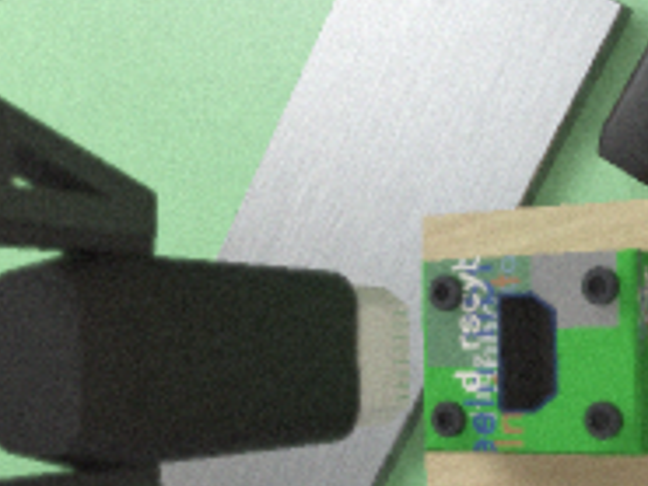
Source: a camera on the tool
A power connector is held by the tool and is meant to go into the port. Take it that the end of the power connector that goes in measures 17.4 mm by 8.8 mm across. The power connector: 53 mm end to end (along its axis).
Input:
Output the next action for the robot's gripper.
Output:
It's lined up and straight, so slide it straight in.
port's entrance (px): (527, 352)
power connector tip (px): (381, 355)
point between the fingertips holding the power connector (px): (139, 360)
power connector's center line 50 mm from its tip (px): (59, 361)
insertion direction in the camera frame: [0.42, -0.01, 0.91]
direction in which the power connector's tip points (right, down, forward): [0.42, -0.01, 0.91]
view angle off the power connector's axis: 35 degrees
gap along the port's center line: 39 mm
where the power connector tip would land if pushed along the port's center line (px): (527, 353)
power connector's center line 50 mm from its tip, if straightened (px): (58, 362)
